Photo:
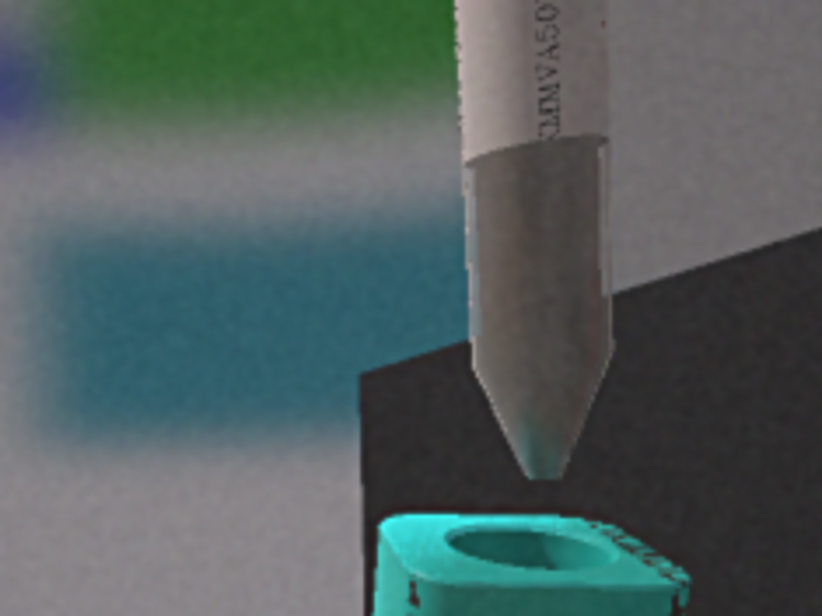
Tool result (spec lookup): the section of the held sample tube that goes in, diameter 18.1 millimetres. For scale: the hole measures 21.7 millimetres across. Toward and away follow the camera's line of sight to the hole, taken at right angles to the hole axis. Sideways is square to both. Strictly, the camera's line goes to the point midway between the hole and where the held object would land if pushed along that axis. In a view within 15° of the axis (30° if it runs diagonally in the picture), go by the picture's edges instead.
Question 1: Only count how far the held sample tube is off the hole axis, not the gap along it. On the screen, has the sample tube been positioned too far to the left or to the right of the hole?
It has been positioned too far to the right.

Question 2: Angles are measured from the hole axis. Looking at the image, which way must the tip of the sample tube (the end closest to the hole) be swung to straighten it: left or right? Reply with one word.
left

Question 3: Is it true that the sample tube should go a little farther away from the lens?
No

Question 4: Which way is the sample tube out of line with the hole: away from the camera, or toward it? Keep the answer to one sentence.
It is out of line away from the camera.
